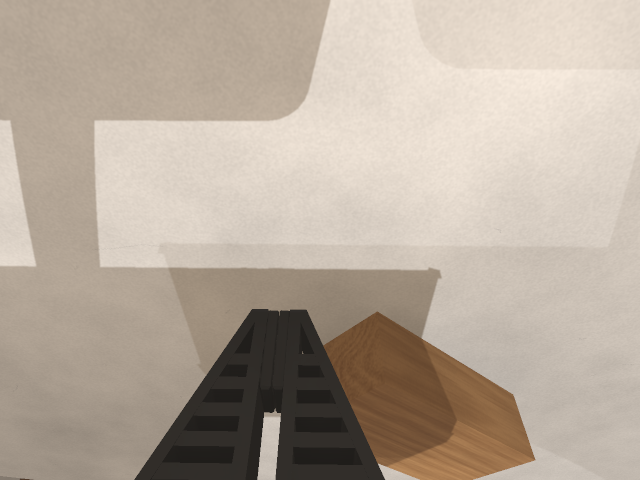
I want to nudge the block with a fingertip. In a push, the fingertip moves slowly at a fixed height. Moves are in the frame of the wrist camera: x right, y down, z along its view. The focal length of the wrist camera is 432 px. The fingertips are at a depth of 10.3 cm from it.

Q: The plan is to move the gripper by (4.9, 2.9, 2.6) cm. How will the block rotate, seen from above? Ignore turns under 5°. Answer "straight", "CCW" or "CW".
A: CW

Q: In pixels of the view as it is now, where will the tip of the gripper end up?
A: (453, 404)
